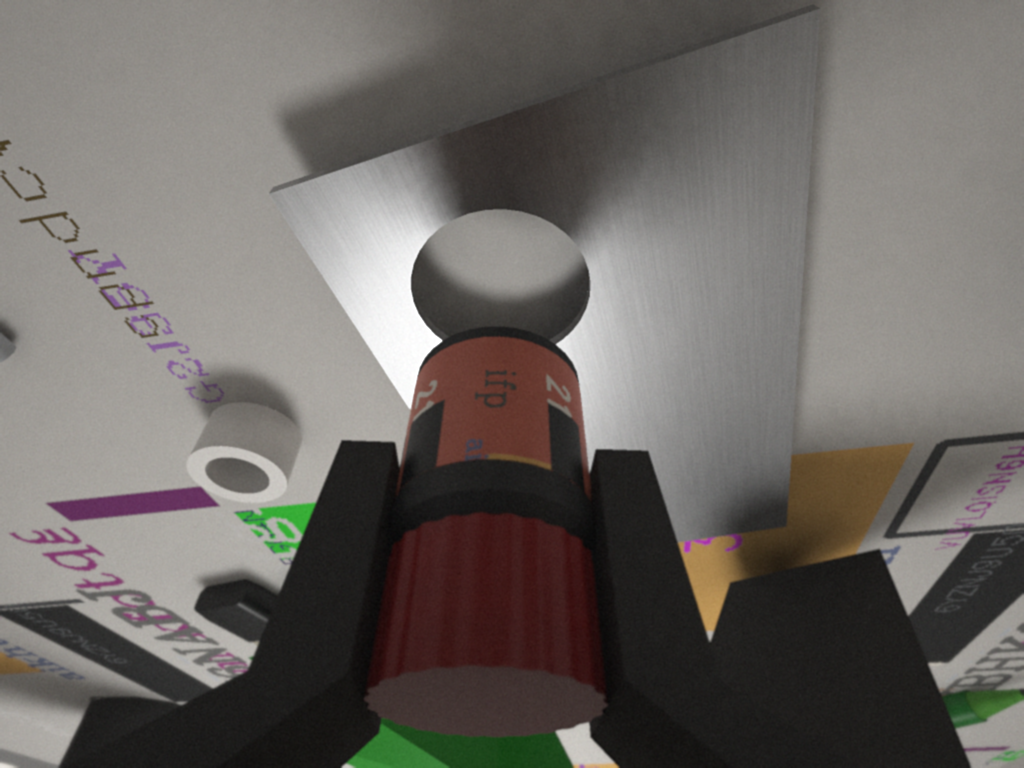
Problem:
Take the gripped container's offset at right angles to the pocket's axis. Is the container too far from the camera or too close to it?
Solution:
Too far from the camera, by 2 mm.
